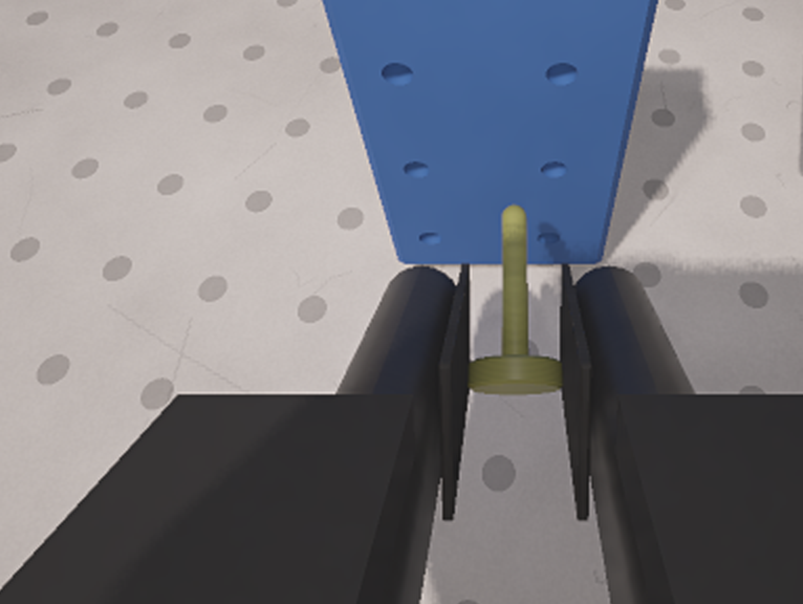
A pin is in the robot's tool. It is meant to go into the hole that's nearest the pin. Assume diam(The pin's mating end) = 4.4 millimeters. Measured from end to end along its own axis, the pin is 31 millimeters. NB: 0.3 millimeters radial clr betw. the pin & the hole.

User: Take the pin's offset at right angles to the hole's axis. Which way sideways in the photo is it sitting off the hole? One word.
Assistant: left
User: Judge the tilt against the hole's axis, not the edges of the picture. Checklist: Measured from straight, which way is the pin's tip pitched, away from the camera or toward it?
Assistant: The tip is pitched 11° toward the camera.
